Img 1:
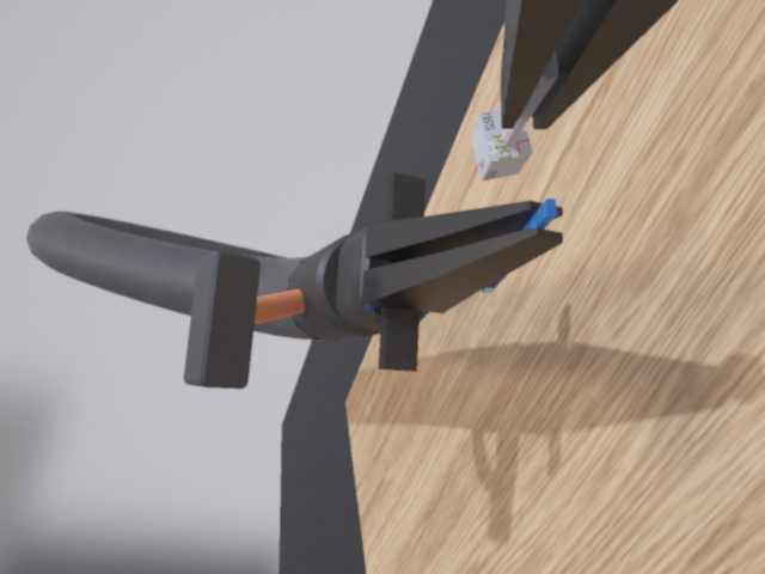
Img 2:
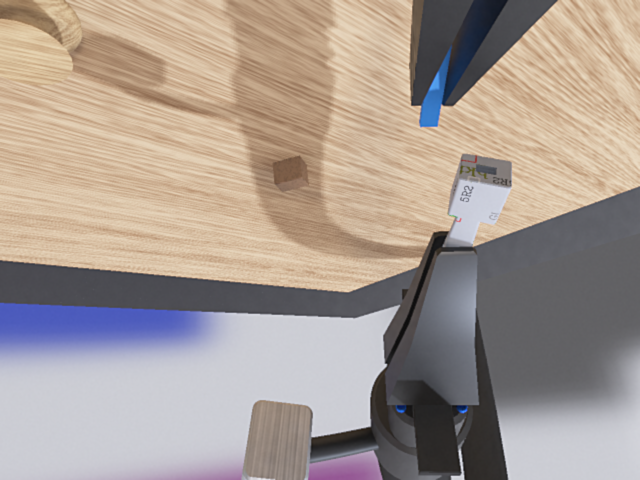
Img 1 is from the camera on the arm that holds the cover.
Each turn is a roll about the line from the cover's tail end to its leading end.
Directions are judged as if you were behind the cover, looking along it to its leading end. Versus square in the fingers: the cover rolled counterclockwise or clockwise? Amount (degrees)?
counterclockwise, 13.6°

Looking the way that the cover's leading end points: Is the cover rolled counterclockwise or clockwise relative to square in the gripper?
counterclockwise

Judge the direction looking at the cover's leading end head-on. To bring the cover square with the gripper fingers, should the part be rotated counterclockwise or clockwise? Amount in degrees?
counterclockwise, 13.6°

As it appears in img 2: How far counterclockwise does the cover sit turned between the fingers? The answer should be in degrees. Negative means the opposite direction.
-13.6
